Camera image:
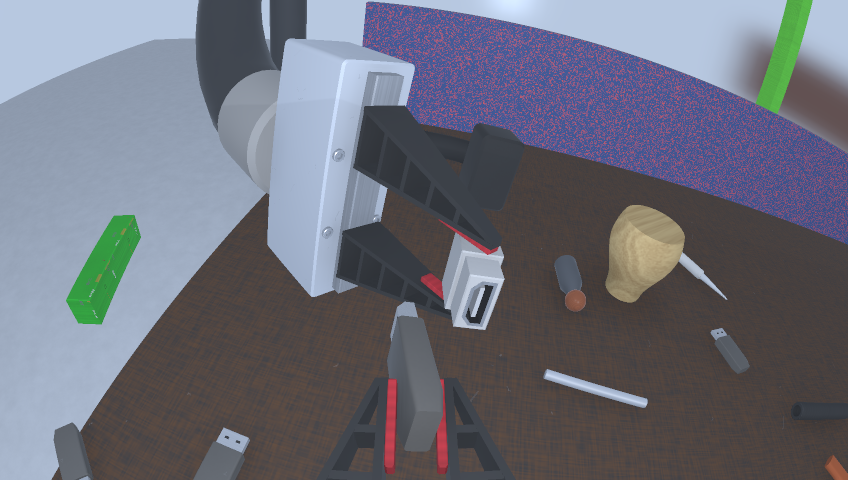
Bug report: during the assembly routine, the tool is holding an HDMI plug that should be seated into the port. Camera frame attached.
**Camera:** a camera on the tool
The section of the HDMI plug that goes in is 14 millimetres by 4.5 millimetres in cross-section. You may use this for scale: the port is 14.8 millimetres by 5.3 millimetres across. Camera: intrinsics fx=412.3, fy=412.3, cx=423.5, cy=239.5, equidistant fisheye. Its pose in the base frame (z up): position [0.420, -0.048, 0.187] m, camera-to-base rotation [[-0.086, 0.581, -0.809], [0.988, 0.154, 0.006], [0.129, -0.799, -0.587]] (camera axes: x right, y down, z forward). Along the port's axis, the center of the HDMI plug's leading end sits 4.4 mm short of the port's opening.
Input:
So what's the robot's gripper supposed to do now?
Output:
Swing the HDMI plug's back end 7° left and 7° to the far side, pivoting on its tip. Turn it 3° counterclockwise, as seen from its back end. Shift the HDMI plug 22.8 mm right. Then push it straight in.

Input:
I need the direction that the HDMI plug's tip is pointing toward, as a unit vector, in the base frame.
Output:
[-0.95, -0.20, -0.25]

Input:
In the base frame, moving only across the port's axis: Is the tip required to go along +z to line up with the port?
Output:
Yes

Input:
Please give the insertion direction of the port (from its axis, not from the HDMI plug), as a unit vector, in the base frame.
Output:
[-0.99, -0.11, -0.11]
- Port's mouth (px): (478, 304)
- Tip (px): (401, 321)
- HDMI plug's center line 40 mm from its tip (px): (421, 425)
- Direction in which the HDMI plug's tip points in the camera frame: [-0.15, -0.38, 0.91]
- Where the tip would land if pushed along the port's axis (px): (401, 312)
